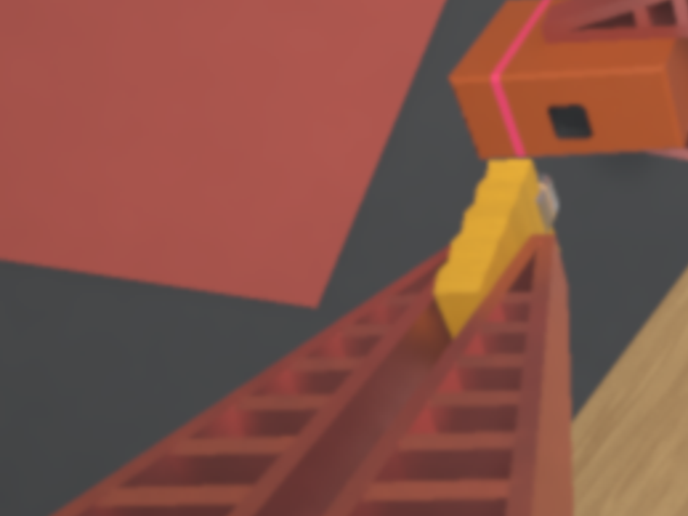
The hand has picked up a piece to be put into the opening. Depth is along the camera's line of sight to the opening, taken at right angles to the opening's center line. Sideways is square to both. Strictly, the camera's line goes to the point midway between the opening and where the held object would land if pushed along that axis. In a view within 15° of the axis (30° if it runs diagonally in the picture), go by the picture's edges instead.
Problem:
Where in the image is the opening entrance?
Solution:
(570, 122)
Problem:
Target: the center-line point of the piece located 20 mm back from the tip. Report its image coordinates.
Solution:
(504, 263)
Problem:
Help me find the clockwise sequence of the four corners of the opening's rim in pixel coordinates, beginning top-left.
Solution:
(545, 105), (584, 103), (594, 138), (556, 140)
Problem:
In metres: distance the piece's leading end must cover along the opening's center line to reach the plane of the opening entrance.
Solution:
0.030 m
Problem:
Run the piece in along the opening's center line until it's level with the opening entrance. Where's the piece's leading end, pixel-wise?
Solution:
(575, 108)
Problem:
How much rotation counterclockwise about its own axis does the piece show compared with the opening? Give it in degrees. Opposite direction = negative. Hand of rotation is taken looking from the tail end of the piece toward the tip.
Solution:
-3
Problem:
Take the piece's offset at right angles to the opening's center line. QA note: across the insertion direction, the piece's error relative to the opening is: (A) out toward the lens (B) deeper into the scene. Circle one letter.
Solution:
A
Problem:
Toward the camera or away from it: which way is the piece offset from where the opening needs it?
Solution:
Toward
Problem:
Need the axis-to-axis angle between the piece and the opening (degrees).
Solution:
4 deg
